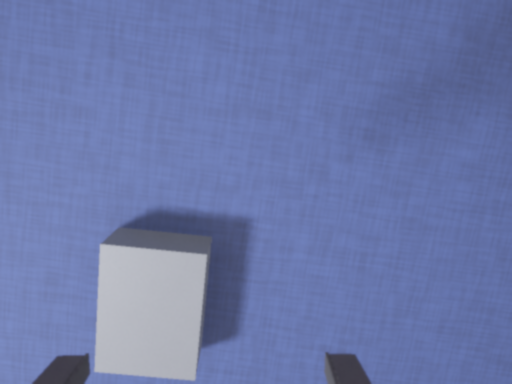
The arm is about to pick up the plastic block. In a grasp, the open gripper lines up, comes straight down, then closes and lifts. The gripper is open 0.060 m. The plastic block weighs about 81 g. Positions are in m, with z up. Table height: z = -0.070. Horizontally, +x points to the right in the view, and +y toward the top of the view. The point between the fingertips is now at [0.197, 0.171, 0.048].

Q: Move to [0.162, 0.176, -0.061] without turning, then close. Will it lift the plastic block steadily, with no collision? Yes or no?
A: No

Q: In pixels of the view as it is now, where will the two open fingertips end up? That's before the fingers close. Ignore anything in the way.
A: [96, 227] and [217, 227]

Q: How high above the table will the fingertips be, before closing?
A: 0.009 m

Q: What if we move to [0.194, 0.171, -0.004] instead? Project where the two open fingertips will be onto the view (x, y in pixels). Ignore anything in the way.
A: [133, 282] and [293, 281]

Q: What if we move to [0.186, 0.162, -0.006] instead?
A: [114, 301] and [271, 300]
